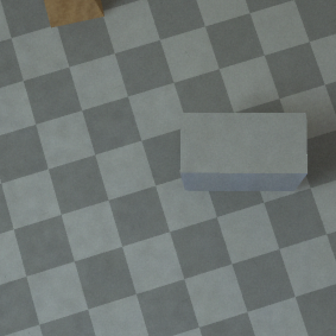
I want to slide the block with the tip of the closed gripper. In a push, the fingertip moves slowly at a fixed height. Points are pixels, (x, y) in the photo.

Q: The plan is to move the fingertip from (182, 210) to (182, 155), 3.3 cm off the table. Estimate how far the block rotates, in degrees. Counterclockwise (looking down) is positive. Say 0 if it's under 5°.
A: -16
